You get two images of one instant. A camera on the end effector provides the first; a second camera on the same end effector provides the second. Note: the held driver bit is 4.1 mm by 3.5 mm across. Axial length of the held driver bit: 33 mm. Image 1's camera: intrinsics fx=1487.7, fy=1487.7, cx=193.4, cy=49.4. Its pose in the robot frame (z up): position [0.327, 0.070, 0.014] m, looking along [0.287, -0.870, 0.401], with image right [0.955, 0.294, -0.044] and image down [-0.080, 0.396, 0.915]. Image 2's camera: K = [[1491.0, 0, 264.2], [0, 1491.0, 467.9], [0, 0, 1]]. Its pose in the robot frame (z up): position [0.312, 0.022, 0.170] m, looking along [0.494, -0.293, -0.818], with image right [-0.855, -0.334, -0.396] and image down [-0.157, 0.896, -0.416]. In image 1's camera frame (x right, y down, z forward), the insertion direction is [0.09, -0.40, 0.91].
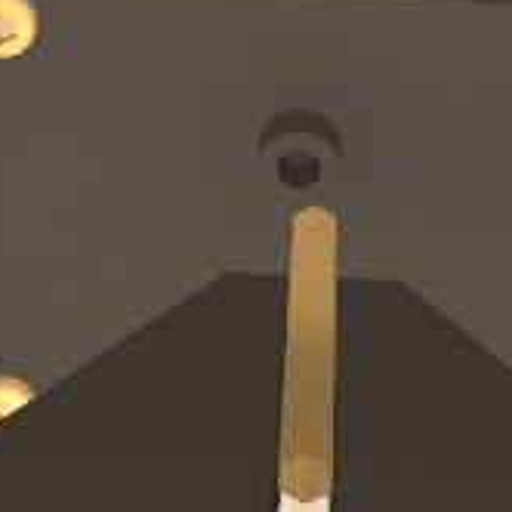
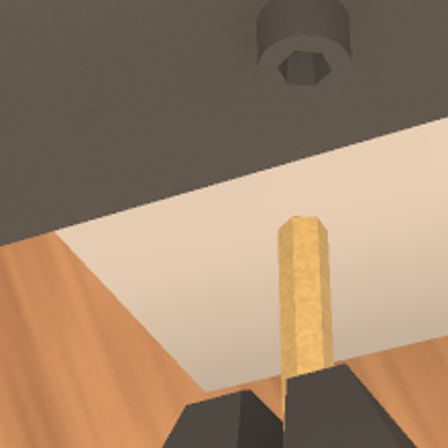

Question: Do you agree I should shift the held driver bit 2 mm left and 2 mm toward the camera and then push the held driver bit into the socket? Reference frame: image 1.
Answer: No. That move goes the wrong way. Twist the held driver bit 3° clockwise, as seen from its tail end. Move the held driver bit 2 mm left and 2 mm away from the camera. Then push it straight in.
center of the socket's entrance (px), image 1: (298,169)
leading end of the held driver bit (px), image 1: (314,224)
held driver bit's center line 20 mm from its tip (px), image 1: (309,362)
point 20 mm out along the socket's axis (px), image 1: (291,282)
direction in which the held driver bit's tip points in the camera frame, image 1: [0.09, -0.40, 0.91]
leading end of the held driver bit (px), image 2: (302,227)
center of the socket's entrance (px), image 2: (304,68)
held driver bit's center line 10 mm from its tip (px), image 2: (306,332)
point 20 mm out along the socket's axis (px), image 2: (312,267)
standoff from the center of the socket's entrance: 14 mm
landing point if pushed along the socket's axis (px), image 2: (297,91)
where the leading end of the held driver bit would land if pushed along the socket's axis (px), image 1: (317,148)
